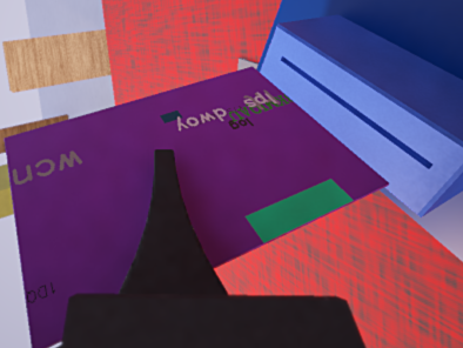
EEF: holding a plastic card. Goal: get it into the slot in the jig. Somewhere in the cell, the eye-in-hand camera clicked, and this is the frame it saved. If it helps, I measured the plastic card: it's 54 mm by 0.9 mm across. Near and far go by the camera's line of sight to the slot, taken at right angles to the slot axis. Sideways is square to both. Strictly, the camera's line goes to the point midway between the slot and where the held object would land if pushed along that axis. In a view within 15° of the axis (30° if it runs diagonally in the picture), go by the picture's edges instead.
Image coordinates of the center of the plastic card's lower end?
x=308, y=114
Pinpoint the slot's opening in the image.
x=343, y=103
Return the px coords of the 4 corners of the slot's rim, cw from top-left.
x=282, y=56, x=432, y=163, x=427, y=168, x=280, y=60
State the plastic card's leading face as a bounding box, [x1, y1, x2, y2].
[255, 68, 385, 180]
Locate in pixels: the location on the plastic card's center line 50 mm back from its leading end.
x=157, y=168
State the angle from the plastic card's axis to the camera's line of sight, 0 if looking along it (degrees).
51 deg
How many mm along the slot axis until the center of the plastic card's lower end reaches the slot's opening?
17 mm
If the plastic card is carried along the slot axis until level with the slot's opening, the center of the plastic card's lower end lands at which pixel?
x=343, y=103
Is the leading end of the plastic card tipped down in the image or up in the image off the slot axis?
up
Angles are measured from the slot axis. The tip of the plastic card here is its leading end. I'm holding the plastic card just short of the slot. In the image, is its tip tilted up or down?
Up
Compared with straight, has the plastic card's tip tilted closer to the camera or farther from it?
Closer to the camera.
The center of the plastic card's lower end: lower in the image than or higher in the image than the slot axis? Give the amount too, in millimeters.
0 mm
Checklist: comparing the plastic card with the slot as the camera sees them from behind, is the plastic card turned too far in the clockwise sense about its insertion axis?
No
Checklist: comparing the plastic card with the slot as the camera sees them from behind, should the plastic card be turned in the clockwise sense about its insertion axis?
Yes
